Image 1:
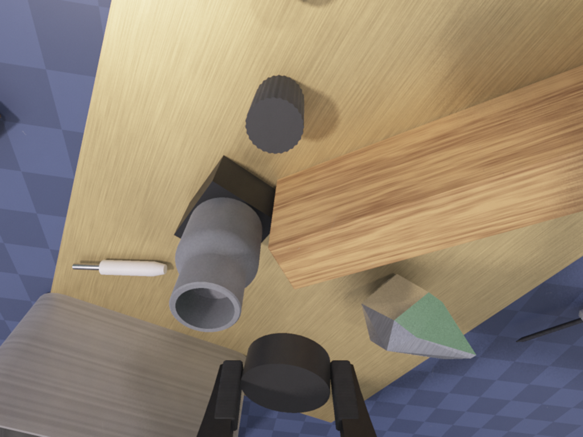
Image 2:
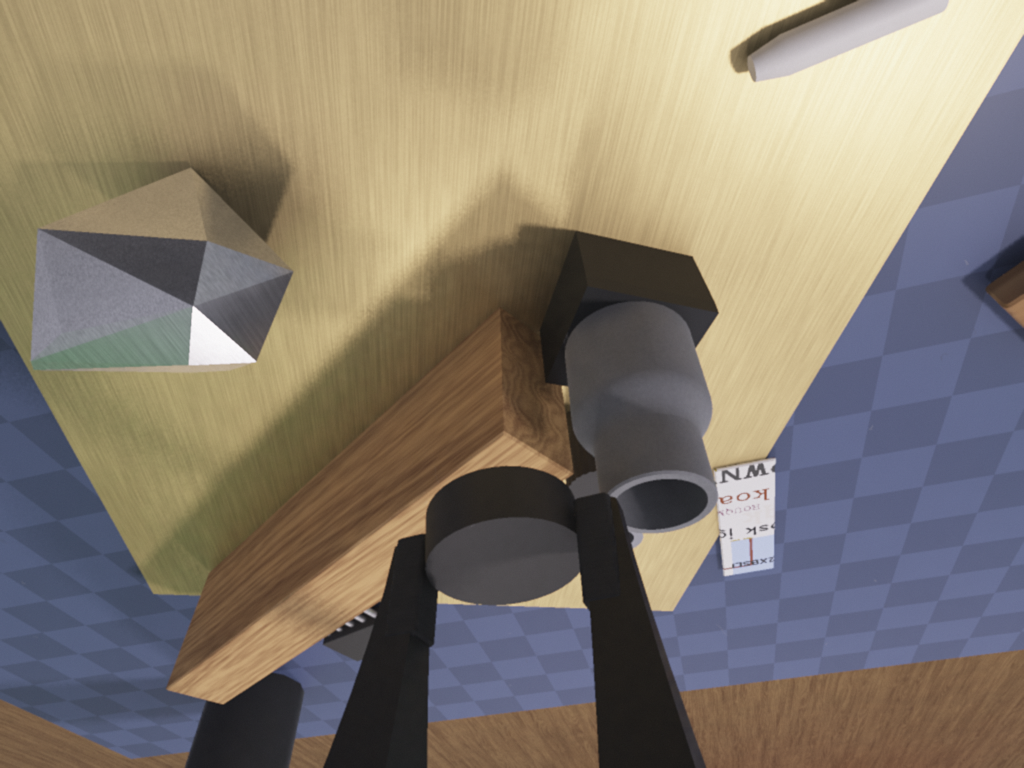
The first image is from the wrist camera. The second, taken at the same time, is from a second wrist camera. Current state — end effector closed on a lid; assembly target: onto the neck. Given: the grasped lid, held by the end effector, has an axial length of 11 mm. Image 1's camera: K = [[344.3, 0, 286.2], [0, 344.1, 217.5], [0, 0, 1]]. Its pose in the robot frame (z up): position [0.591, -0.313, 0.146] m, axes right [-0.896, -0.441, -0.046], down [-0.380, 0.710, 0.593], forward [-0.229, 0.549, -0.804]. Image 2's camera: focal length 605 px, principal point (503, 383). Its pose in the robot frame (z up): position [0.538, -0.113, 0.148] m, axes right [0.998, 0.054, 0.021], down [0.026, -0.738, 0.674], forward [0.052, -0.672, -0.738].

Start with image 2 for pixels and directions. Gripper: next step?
Swing the lid's back end 6 degrees left and 3 degrees farther from the camera, pivoting on its leading end. Shift the lid 0.0319 m right and 0.0113 m farther from the camera. Then push it straight on.
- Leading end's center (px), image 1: (288, 358)
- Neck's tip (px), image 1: (205, 309)
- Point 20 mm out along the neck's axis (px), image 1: (191, 362)
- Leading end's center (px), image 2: (501, 513)
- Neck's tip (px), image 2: (659, 505)
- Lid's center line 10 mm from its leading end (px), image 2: (506, 558)
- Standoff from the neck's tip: 0.0056 m
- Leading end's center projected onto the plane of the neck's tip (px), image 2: (501, 489)
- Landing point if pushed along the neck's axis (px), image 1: (288, 345)
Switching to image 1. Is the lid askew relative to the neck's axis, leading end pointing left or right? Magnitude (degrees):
6 degrees right
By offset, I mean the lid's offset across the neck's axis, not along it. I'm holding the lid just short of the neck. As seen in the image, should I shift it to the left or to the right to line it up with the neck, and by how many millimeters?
To the left, 30.4 mm
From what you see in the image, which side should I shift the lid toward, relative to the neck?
The left
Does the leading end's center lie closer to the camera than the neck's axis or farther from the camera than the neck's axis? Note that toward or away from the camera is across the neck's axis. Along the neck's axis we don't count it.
Farther
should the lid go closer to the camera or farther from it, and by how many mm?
closer to the camera, 14.9 mm
